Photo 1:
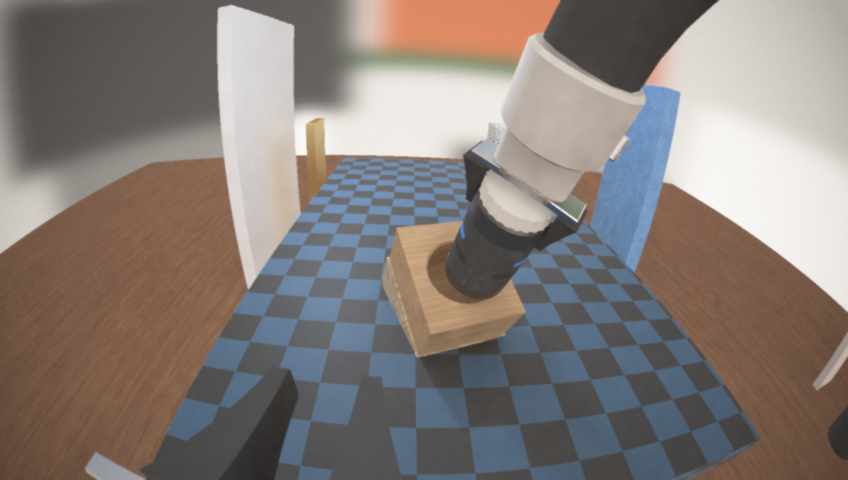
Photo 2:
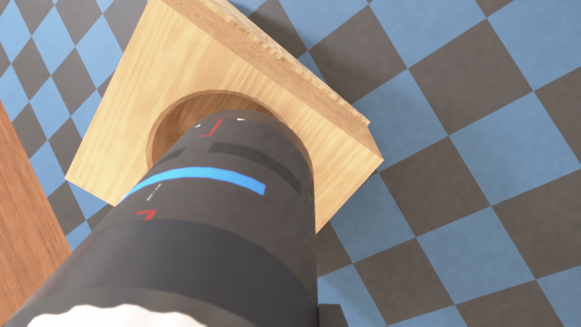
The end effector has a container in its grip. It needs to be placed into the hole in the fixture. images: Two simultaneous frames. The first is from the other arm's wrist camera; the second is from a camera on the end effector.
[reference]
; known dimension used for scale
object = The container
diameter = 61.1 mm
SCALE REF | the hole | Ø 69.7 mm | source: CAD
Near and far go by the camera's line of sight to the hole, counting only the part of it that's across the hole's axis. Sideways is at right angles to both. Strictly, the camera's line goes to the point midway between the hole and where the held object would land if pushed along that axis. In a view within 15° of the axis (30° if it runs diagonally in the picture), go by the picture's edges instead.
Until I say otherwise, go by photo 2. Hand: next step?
Shift the container 9 mm to the left and 6 mm further from the camera. Then guide it straight in.
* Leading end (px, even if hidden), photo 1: [475, 271]
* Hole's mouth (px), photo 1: [463, 270]
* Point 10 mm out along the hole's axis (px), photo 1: [466, 265]
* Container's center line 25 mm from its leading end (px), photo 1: [484, 257]
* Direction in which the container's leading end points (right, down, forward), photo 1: [-0.19, 0.58, 0.79]
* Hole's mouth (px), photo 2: [224, 168]
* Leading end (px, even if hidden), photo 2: [244, 175]
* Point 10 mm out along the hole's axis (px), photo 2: [219, 178]
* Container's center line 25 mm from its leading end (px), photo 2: [232, 205]
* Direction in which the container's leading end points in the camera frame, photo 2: [0.05, -0.43, 0.90]
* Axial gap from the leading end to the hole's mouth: 9 mm
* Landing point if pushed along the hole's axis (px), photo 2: [247, 166]
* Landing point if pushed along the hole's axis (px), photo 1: [472, 276]
